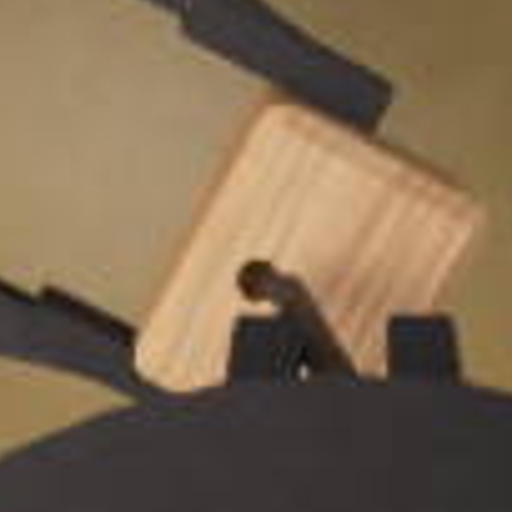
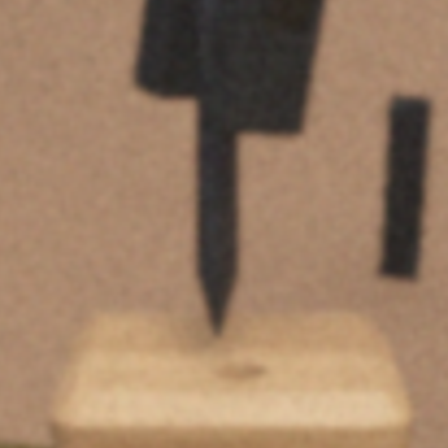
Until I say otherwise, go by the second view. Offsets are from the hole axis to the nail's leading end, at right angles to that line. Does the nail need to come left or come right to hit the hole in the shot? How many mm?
Right, 2 mm
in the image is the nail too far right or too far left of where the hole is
too far left
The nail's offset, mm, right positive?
-2 mm
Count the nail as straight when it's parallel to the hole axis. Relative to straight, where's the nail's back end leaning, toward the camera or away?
It's leaning away from the camera.
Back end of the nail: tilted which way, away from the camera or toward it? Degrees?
Away from the camera, 8.0°
